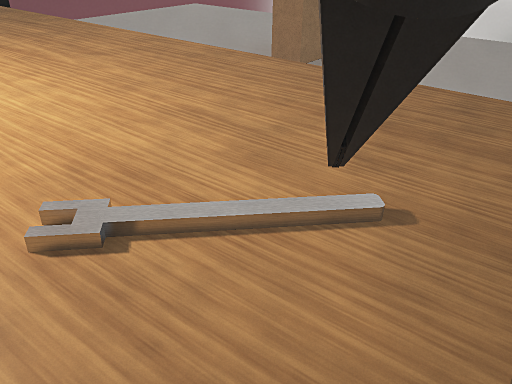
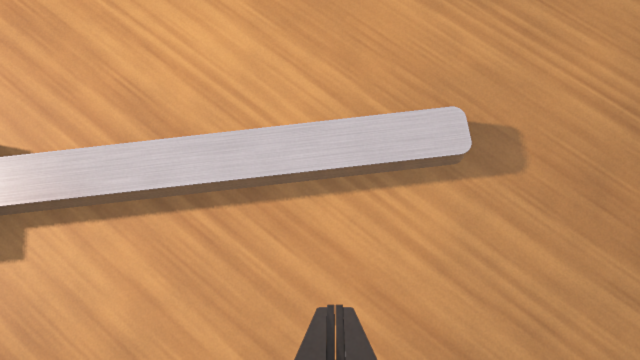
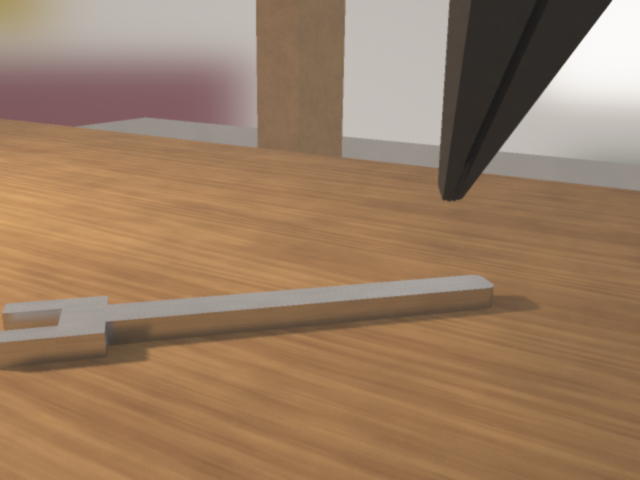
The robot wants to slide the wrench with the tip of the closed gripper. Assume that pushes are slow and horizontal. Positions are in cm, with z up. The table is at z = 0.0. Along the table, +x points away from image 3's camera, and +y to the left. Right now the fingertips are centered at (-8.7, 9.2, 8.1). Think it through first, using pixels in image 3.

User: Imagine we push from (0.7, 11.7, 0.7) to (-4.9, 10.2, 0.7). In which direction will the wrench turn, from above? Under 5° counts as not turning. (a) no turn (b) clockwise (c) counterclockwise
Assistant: Center of mass: (242, 312)
Path: (366, 282) to (403, 322)
Looking along the push, its line passes 7.5 cm left of the center of mass.
Pushing on the left turns it clockwise.
Answer: b
